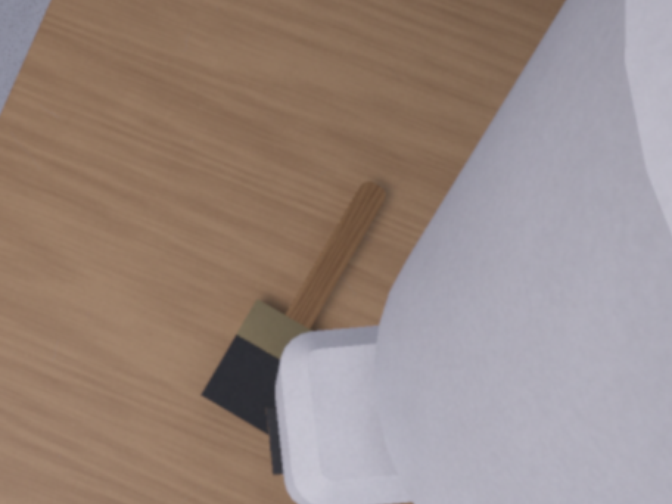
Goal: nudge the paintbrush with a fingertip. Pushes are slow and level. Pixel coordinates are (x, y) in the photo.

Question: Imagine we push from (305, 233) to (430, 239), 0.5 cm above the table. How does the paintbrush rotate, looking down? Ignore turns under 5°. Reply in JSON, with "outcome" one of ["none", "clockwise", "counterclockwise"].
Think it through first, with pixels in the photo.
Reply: In the photo, it goes mostly right.
The center of mass is at (292, 329).
The push's line passes above the center of mass.
Pushing right, above the center of mass, turns it clockwise.
Answer: {"outcome": "clockwise"}
